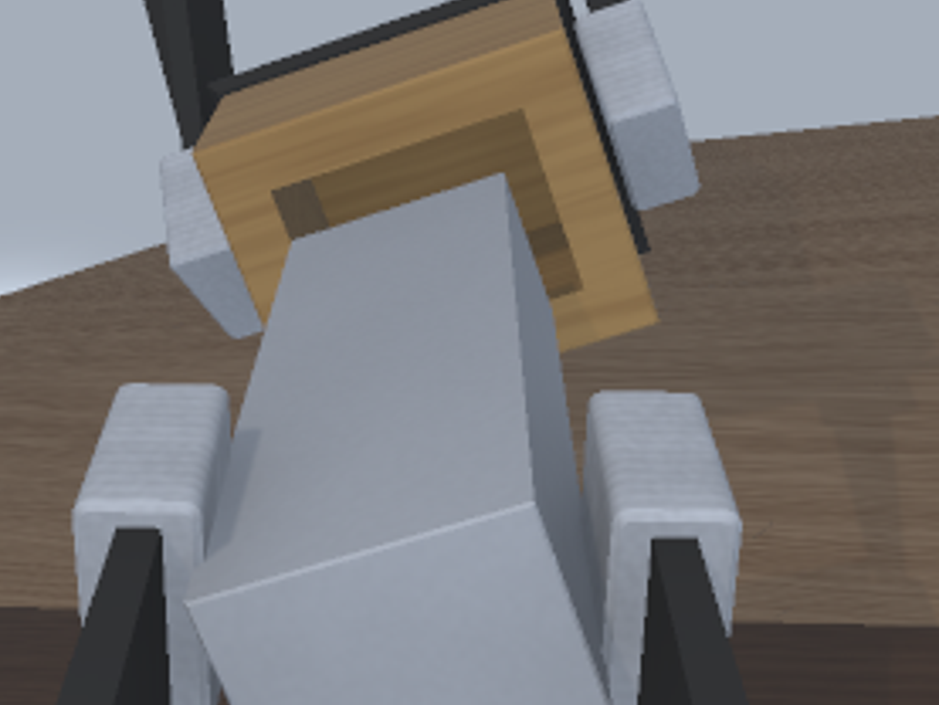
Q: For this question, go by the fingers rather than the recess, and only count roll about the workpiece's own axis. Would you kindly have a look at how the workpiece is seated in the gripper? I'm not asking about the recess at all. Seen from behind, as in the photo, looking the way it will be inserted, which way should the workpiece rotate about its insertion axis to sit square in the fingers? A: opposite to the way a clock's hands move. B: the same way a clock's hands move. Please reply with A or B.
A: B
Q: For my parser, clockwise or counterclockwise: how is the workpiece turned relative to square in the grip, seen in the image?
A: counterclockwise
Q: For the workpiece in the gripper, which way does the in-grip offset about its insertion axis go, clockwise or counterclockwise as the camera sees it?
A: counterclockwise
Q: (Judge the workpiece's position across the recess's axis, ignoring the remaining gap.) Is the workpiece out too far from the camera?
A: Yes
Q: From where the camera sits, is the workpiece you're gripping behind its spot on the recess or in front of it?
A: Behind
